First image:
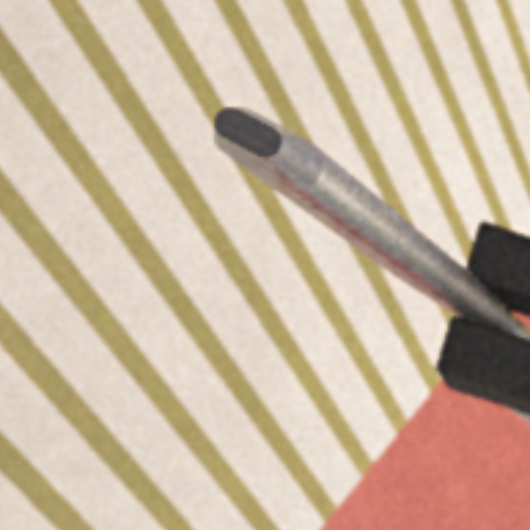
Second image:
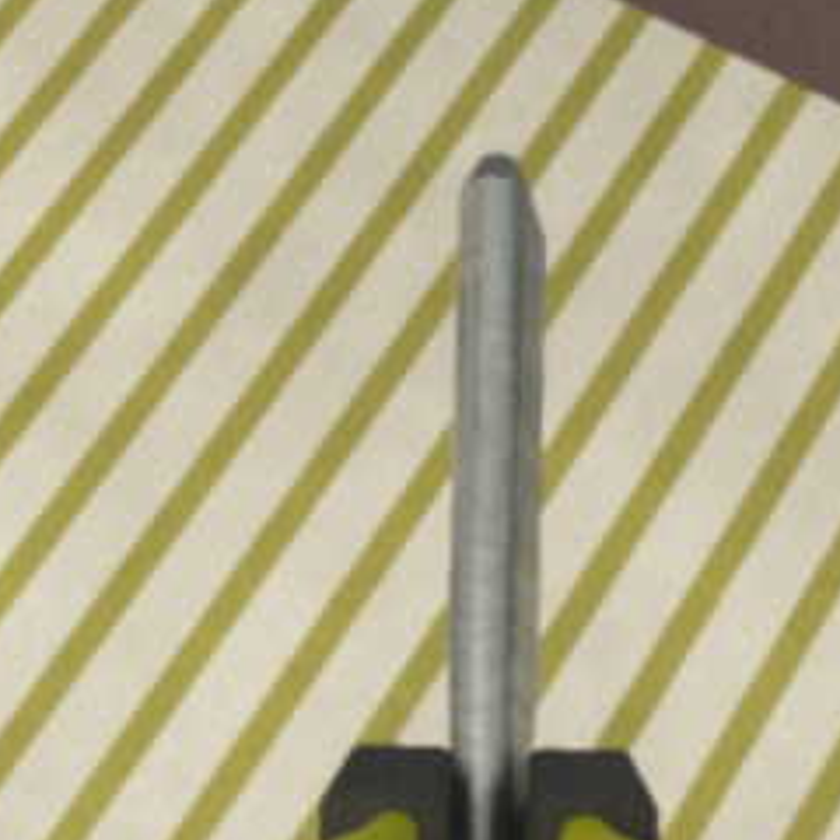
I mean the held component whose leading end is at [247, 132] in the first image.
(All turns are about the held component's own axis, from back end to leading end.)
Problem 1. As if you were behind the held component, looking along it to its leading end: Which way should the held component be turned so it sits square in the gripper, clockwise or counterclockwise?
Clockwise

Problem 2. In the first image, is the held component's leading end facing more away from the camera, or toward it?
Toward

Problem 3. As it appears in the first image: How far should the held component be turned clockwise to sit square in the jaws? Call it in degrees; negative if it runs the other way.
-14

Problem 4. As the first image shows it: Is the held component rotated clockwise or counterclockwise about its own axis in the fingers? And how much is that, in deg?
14 deg clockwise

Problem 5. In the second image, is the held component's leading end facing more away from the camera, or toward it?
Away

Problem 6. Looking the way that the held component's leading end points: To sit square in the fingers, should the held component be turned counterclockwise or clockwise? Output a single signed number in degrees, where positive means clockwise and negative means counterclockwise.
14
